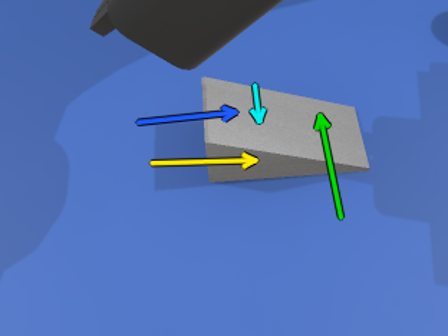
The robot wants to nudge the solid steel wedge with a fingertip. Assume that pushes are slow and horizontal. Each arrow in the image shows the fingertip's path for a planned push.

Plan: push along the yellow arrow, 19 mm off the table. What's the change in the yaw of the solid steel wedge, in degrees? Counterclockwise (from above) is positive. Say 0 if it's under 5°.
34
